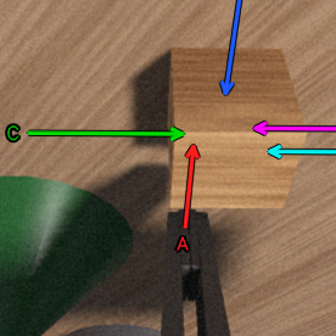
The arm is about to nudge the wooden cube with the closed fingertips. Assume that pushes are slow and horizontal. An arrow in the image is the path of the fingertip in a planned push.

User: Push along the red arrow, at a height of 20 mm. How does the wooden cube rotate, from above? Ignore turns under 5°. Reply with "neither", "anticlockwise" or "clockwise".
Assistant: clockwise
